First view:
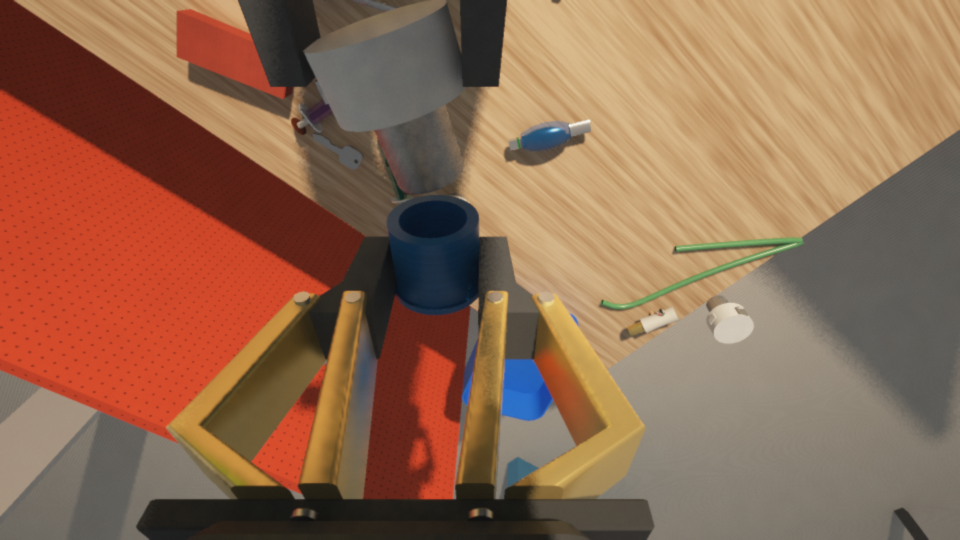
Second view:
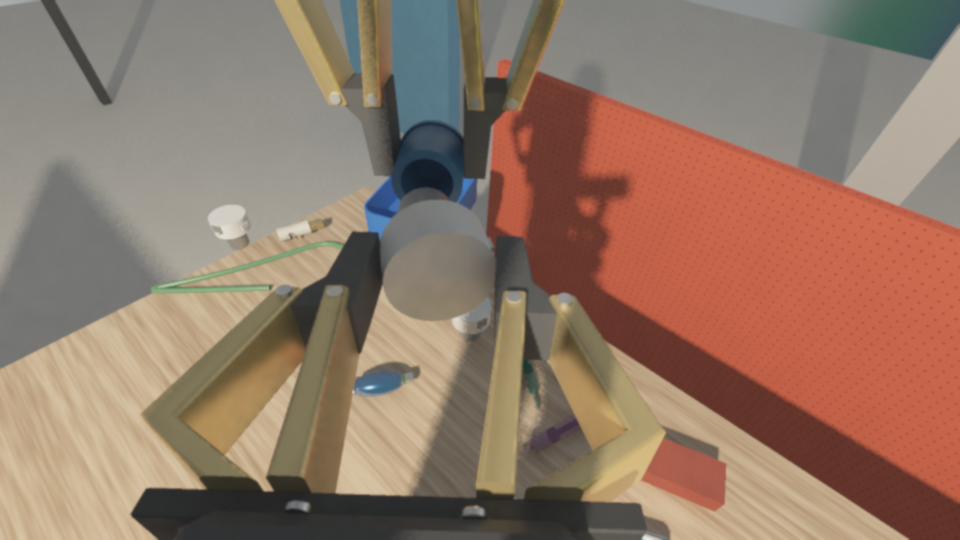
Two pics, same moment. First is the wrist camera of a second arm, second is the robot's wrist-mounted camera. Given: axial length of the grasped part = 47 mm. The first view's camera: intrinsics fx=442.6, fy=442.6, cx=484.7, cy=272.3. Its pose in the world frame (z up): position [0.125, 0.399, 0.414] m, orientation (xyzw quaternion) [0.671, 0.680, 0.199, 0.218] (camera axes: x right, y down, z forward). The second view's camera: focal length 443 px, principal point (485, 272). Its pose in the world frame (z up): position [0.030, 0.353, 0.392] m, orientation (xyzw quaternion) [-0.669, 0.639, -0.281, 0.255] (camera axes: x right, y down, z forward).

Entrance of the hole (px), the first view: (433, 218)
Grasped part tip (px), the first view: (431, 176)
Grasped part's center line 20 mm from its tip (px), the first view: (410, 119)
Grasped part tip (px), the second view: (424, 210)
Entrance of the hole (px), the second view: (427, 183)
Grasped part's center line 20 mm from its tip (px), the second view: (431, 237)
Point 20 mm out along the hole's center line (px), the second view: (421, 207)
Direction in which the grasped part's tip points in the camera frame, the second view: [-0.24, -0.63, 0.74]
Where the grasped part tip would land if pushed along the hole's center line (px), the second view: (427, 195)
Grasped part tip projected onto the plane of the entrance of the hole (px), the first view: (434, 208)

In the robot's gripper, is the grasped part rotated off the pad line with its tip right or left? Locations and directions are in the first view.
Right

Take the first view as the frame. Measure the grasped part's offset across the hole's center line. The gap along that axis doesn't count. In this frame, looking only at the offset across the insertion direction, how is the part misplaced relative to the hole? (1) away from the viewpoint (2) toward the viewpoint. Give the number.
1

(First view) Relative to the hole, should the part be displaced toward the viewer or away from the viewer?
Toward the viewer

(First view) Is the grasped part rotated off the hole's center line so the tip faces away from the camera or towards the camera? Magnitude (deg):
2° towards

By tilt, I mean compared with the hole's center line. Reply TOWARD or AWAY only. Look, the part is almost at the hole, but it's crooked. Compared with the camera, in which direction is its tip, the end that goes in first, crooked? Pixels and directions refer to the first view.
TOWARD

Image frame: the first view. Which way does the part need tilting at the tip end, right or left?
Left

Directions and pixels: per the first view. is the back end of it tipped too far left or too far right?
left

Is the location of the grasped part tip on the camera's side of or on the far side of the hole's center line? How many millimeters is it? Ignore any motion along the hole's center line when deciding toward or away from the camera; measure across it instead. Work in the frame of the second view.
6.0 mm to the far side

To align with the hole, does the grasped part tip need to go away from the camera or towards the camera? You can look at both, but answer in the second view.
Towards
